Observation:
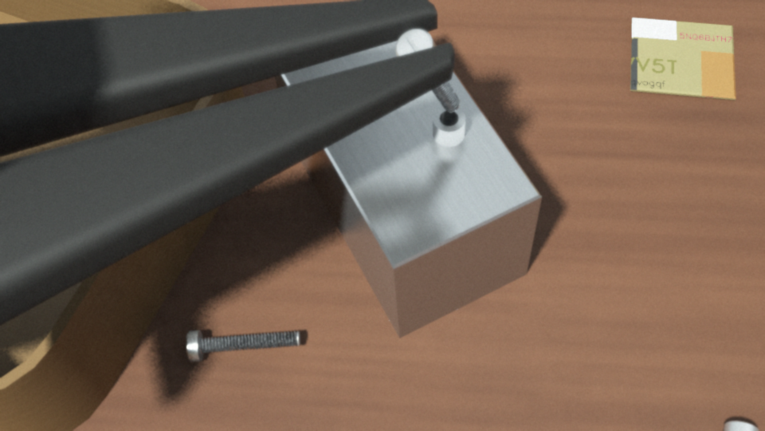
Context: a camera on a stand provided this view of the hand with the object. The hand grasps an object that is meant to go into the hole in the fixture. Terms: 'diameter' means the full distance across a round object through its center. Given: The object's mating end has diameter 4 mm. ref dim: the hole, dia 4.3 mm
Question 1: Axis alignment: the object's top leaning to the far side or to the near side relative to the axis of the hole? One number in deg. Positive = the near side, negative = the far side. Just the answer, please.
10
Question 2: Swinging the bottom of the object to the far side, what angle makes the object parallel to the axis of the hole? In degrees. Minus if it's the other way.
-10
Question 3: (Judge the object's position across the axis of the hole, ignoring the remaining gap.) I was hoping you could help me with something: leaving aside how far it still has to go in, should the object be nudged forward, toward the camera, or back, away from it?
forward
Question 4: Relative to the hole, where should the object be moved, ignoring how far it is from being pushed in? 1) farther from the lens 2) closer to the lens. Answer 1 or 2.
2
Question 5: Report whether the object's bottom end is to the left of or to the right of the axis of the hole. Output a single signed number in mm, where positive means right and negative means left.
1
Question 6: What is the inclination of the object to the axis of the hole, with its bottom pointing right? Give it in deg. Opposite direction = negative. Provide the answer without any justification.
17
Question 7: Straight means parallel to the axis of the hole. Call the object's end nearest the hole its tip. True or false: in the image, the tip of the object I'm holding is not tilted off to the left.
True
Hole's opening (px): (449,118)
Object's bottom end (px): (452,104)
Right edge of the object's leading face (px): (460,103)
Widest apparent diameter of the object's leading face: 18 px
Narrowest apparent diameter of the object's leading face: 15 px
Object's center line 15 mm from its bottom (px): (431,73)
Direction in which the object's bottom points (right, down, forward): [0.34, 0.32, 0.88]
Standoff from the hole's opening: 4 mm
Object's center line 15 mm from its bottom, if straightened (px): (453,62)
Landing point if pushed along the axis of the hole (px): (451,115)
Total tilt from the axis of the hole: 19°
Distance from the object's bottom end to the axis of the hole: 1 mm
